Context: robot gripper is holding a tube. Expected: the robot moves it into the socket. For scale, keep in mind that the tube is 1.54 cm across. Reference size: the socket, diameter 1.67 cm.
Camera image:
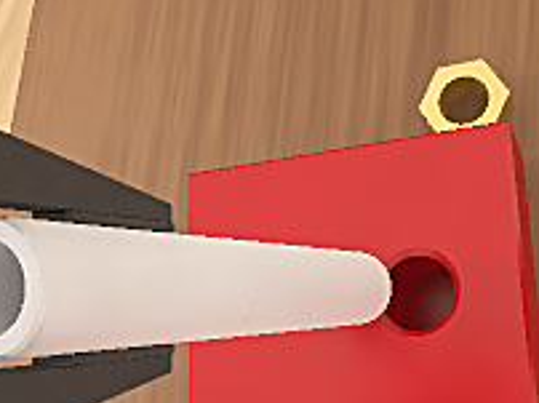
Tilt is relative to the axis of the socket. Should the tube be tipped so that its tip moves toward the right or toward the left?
Its tip should move toward the left.

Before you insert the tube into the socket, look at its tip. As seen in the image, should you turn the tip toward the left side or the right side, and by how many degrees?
The left side, 5 degrees

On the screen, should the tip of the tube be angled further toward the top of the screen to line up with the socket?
No

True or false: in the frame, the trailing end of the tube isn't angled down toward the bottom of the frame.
False

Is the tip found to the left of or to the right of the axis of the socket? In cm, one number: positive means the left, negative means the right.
1.22

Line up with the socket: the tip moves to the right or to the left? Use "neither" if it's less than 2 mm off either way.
Right

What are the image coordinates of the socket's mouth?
(415, 291)

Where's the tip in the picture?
(357, 288)

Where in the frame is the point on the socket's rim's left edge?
(378, 293)

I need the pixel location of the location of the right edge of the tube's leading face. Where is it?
(391, 286)

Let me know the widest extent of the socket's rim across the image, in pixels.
78 px

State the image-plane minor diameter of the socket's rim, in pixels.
73 px

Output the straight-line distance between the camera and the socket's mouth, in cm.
18.2 cm

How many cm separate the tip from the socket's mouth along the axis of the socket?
0.28 cm

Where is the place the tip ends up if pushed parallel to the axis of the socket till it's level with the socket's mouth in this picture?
(361, 290)

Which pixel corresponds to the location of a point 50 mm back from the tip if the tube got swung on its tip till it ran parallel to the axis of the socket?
(260, 223)

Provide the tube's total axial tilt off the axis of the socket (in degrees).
13°
